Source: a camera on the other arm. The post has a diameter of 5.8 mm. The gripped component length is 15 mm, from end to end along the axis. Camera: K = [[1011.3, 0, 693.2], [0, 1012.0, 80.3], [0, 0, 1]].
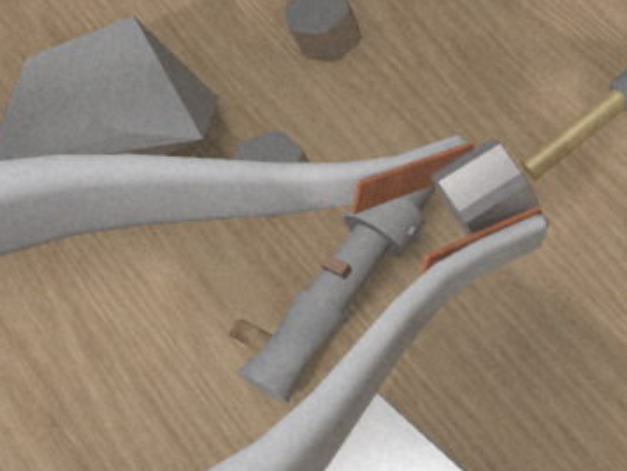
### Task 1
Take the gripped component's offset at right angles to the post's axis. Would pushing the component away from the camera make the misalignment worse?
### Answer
No
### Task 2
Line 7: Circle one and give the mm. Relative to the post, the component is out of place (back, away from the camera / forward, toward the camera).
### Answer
Forward, toward the camera, 13.5 mm
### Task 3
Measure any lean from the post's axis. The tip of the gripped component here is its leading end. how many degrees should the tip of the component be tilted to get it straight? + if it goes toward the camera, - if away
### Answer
-5°
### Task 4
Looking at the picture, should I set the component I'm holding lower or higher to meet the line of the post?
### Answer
lower
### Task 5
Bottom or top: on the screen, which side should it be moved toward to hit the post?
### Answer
bottom
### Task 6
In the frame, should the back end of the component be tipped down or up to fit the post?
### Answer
down
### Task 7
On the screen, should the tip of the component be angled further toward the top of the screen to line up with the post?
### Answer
Yes
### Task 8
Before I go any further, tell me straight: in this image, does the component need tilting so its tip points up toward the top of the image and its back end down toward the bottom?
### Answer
Yes
